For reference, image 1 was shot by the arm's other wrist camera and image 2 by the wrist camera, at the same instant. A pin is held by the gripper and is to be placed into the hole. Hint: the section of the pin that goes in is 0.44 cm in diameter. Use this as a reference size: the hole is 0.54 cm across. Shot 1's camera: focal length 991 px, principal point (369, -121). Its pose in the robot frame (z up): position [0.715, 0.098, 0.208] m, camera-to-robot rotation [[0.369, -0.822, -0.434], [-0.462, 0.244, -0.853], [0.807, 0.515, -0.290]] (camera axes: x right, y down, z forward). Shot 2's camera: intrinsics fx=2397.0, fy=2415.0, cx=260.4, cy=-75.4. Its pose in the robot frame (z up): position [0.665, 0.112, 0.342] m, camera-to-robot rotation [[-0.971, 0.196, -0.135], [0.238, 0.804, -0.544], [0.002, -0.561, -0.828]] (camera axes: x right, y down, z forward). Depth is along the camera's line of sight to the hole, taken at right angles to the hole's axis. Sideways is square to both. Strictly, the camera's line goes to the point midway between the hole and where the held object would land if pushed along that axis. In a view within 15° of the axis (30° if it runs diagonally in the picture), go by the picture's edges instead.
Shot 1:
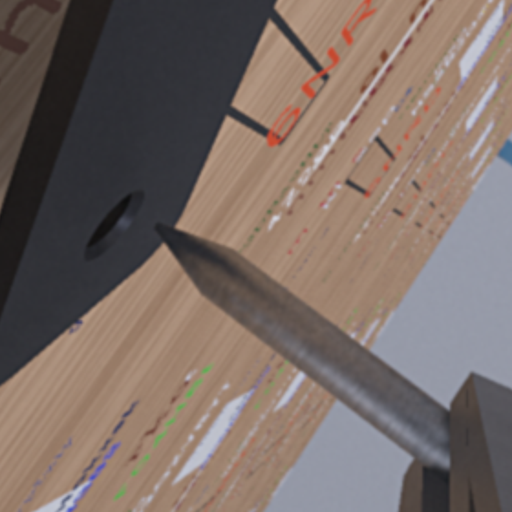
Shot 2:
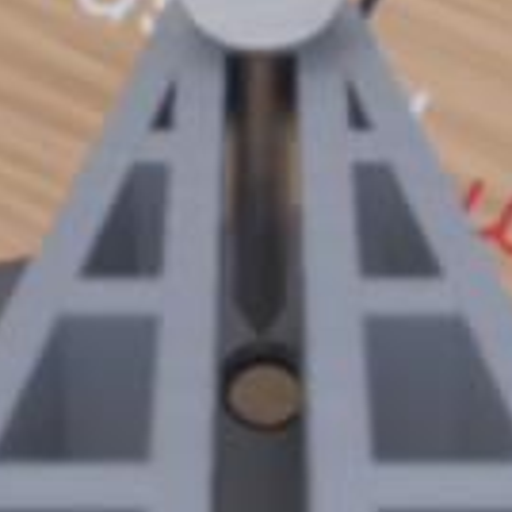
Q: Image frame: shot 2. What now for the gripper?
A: Swing the pin's back end 4 degrees toward the camera, pivoting on its tip. Move the pin 3 mm toward the camera. Then push it straight in.
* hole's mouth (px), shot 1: (115, 224)
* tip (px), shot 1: (156, 225)
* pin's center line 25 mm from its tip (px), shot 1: (402, 411)
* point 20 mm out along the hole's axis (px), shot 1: (304, 384)
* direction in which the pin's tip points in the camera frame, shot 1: [-0.83, -0.51, 0.23]
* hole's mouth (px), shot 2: (265, 384)
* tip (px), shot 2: (260, 333)
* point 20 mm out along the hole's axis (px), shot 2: (266, 259)
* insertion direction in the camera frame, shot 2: [0.00, 0.56, 0.83]
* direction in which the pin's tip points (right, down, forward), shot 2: [0.00, 0.61, 0.79]
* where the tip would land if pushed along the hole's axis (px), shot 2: (260, 346)
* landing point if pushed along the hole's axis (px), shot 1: (137, 209)
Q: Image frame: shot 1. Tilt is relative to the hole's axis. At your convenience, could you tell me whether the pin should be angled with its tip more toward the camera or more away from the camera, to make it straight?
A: Away
